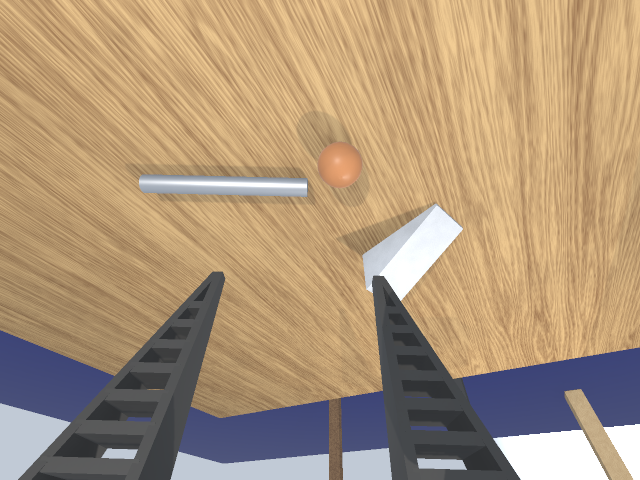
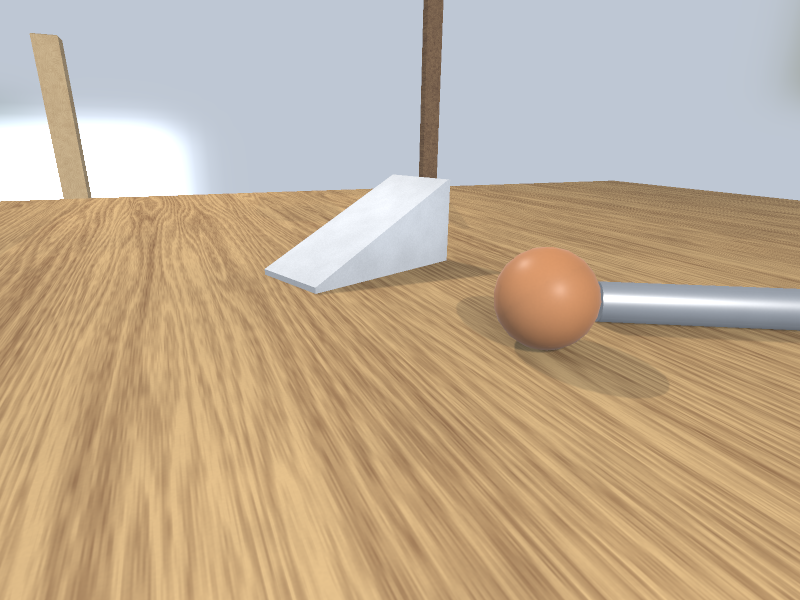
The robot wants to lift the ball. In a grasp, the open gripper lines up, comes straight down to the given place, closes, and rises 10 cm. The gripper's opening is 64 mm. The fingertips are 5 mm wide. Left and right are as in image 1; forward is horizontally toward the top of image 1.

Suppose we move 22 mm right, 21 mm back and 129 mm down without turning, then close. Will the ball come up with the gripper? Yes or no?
Yes

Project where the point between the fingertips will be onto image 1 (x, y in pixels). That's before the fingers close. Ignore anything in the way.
(339, 167)

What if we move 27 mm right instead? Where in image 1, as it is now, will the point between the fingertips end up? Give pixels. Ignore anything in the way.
(361, 278)

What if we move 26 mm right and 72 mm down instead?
(350, 184)
